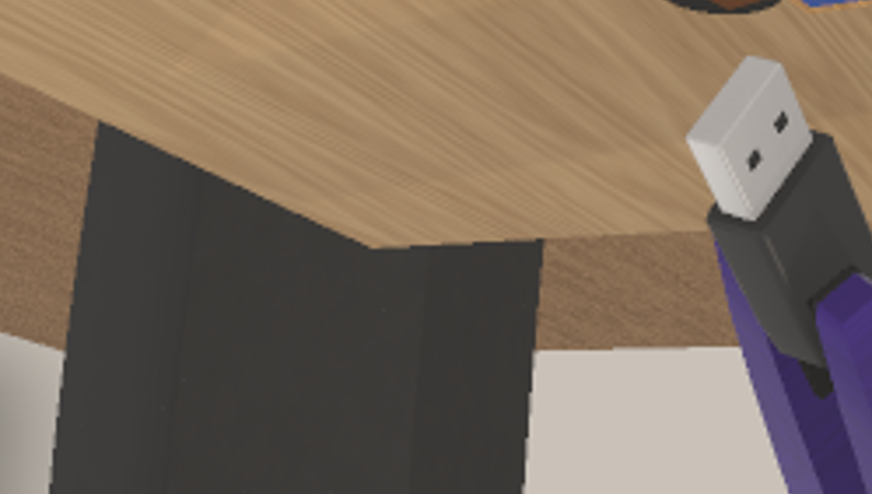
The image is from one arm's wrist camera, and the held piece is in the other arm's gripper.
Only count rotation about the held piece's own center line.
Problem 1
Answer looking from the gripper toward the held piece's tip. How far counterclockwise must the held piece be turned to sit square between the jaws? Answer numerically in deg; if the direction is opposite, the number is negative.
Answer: 19

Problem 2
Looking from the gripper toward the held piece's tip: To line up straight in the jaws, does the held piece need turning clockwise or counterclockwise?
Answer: Counterclockwise

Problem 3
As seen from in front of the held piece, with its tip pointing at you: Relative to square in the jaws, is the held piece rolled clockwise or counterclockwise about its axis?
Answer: Counterclockwise
